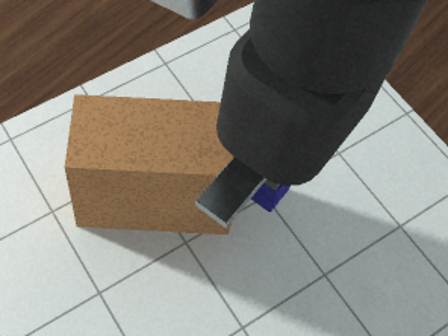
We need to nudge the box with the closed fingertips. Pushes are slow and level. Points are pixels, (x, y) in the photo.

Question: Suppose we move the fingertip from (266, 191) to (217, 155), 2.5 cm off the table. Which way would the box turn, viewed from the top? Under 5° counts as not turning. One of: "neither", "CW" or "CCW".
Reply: CCW
